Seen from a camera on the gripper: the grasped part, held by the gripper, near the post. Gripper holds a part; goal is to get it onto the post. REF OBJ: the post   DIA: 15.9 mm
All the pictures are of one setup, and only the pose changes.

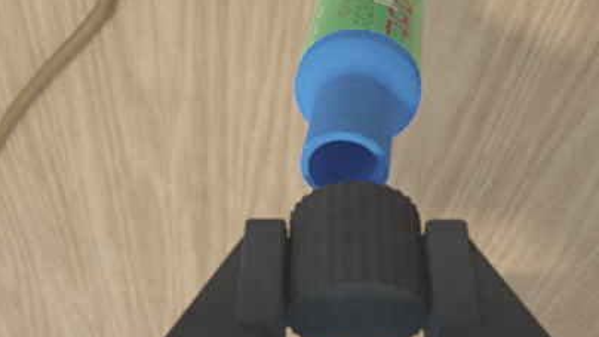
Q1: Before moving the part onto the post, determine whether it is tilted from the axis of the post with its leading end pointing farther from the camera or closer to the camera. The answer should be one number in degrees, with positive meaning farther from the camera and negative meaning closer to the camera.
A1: -8.7
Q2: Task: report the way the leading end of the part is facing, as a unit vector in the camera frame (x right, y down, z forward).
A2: [0.01, -0.78, 0.62]

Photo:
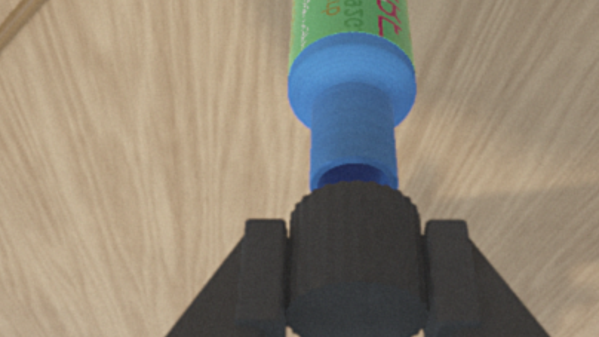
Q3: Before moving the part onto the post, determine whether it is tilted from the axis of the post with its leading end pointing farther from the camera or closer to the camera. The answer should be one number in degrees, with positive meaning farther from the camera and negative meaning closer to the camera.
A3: 0.0
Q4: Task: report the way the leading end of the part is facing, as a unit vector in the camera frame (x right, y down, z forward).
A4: [0.01, -0.78, 0.62]

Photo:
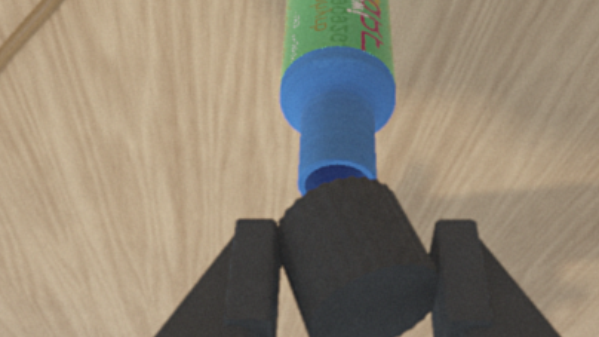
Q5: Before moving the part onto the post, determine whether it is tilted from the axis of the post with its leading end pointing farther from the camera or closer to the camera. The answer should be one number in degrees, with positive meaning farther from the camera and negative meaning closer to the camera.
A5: 3.9
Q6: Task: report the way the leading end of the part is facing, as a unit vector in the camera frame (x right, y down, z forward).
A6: [-0.33, -0.70, 0.64]

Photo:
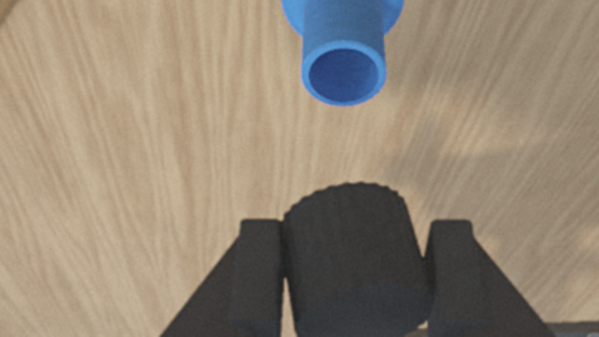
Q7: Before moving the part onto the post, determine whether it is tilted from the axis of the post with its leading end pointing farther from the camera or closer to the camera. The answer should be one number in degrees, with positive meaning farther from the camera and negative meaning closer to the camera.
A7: -2.8
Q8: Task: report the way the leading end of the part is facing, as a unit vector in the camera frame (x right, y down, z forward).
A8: [-0.17, -0.80, 0.58]
